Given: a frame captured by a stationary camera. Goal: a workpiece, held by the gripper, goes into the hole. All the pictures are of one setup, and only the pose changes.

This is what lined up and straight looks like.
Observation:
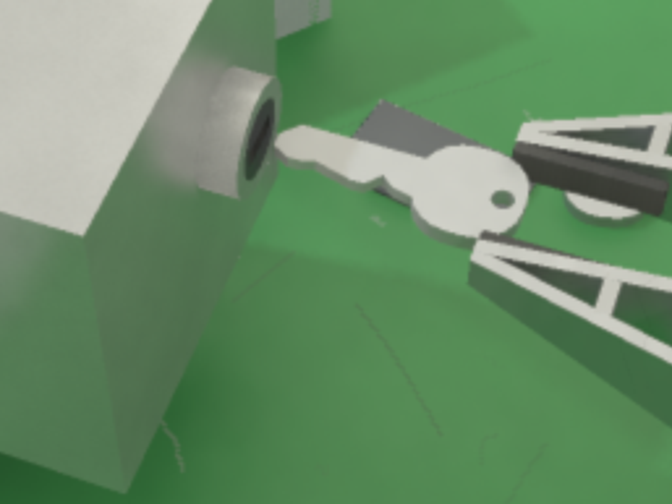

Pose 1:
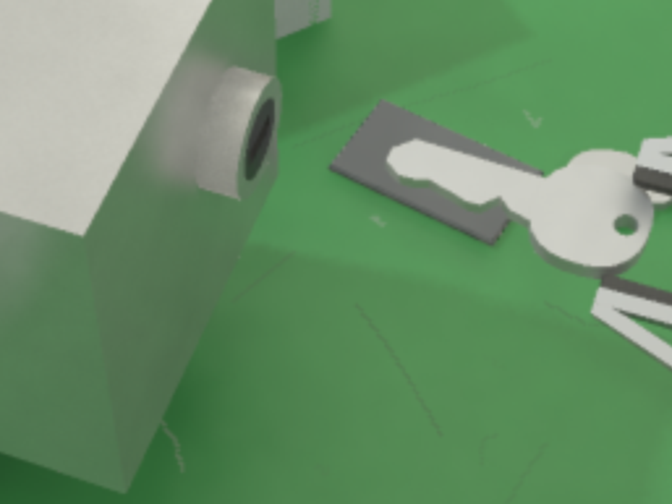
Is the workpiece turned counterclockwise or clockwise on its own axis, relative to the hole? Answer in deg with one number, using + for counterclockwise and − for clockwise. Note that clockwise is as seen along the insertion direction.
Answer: 5
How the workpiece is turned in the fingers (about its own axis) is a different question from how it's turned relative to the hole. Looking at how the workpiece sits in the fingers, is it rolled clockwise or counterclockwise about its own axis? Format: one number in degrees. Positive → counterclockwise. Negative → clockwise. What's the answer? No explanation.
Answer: -25
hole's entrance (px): (259, 139)
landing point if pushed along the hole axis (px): (253, 122)

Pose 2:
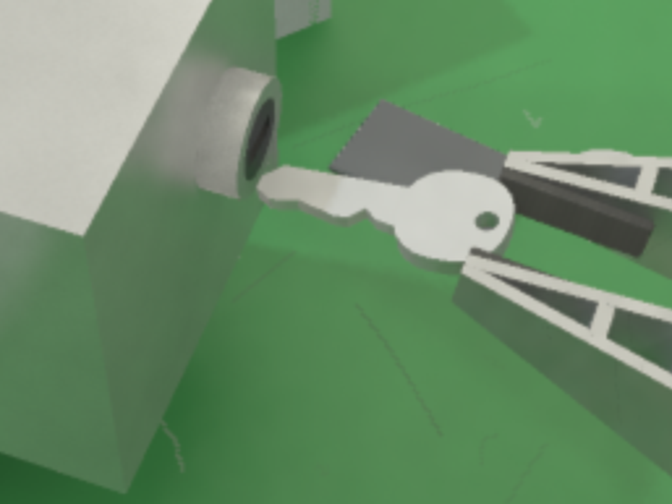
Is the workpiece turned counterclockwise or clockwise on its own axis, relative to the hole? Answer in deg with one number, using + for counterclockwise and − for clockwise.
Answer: 0
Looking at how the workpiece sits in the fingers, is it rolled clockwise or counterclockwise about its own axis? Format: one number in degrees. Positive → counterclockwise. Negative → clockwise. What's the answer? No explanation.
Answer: 9
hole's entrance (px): (259, 139)
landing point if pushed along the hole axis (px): (242, 181)

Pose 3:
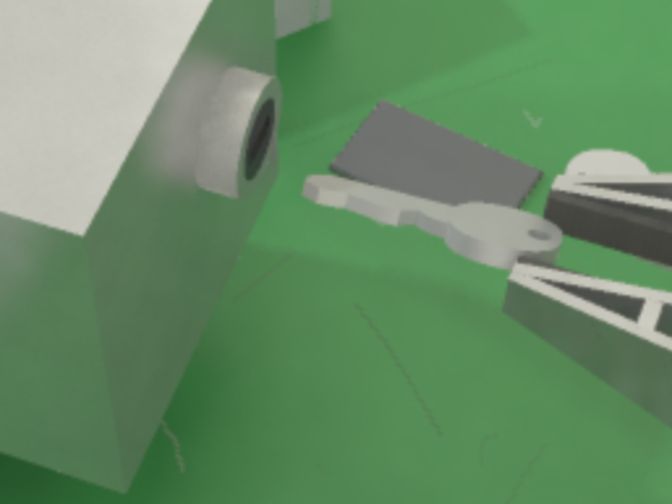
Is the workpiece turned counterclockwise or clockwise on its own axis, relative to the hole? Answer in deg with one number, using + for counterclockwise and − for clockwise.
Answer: -32
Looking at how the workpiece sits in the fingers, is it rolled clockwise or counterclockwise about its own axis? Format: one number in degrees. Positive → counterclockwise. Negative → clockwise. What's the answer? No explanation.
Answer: -18
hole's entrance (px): (259, 139)
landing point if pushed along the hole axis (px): (246, 168)

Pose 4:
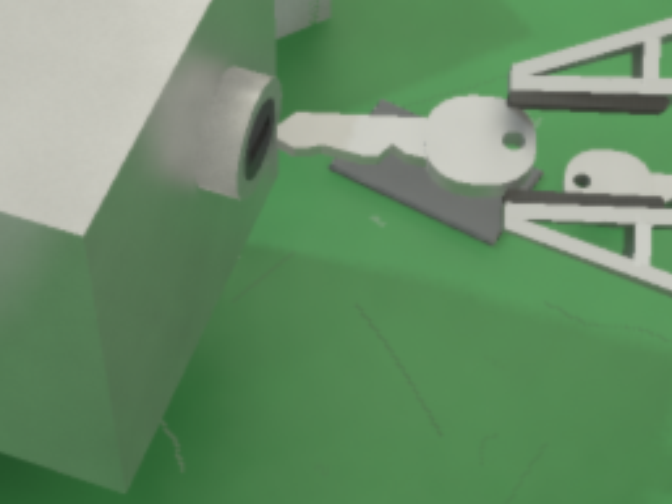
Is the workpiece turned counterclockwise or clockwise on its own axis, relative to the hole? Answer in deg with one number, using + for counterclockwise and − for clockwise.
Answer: 2
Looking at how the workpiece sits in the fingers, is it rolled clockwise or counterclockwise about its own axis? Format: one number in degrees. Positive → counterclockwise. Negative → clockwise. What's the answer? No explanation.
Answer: -32
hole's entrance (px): (259, 139)
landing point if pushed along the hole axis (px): (259, 131)
